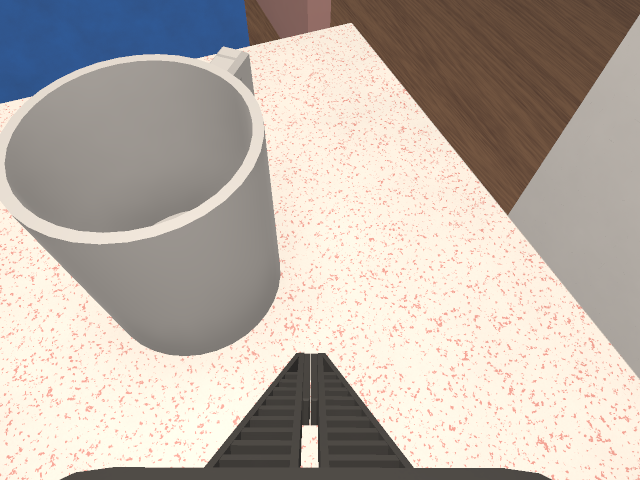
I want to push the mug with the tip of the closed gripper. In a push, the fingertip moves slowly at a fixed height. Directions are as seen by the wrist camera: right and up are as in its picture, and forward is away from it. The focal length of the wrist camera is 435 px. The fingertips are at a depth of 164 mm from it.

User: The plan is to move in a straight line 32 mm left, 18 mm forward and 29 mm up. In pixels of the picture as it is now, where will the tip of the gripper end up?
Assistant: (234, 282)

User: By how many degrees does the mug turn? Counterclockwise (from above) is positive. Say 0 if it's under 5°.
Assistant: 0

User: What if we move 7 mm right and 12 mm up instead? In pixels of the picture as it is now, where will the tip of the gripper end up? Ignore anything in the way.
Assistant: (330, 332)

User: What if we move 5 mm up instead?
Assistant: (310, 349)

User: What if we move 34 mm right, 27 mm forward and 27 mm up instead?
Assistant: (388, 284)

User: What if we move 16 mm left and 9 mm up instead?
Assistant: (267, 340)

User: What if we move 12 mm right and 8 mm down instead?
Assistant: (341, 385)
